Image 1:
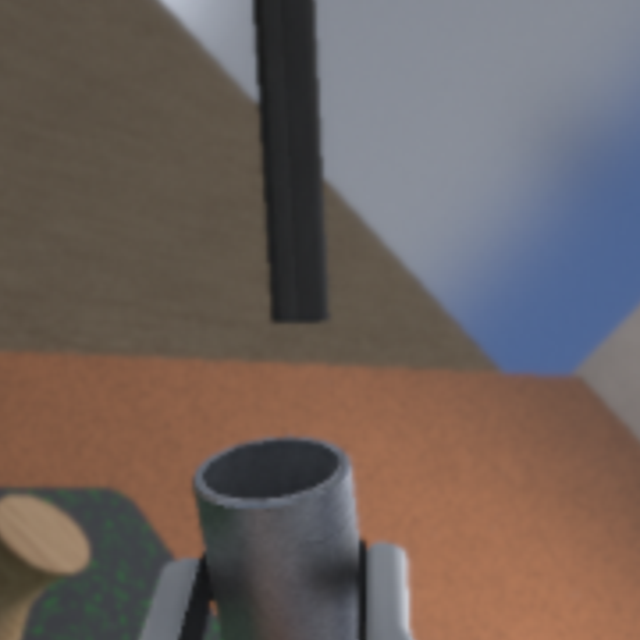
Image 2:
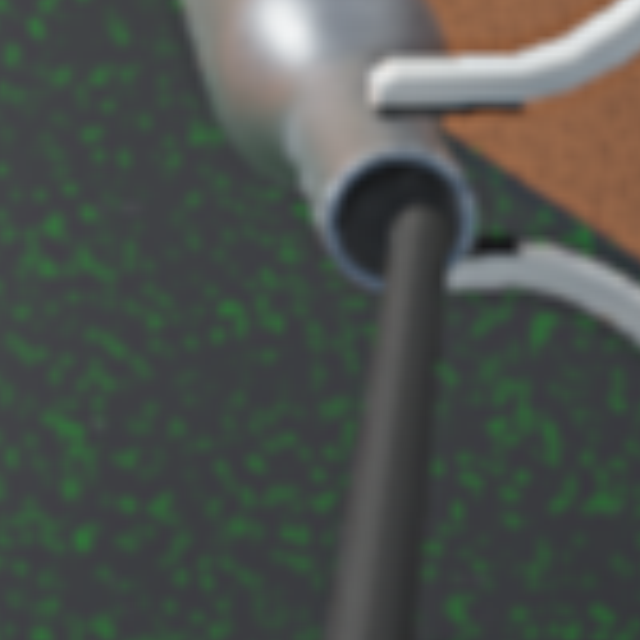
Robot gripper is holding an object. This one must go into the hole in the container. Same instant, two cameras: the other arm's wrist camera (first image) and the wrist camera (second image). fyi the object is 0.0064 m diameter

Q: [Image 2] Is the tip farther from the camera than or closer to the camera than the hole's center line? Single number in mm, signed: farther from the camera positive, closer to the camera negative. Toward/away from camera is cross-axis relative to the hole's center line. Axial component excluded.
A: -5.2
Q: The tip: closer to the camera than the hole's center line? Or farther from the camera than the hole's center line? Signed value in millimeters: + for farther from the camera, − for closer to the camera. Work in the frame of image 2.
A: -5.2
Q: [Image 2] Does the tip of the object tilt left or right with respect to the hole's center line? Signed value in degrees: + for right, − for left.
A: 11
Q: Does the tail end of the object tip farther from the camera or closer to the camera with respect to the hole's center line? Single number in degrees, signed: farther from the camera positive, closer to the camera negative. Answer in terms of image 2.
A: -8
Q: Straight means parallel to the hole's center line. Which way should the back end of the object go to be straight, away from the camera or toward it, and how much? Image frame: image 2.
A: Away from the camera, 8 degrees.
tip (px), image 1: (300, 320)
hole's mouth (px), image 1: (271, 467)
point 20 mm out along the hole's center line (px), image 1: (246, 302)
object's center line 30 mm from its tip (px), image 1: (285, 27)
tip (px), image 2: (421, 235)
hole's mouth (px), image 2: (400, 222)
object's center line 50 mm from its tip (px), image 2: (397, 426)
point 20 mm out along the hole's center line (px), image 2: (431, 290)
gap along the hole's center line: 17.3 mm
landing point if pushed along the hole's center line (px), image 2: (394, 179)
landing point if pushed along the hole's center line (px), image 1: (318, 462)
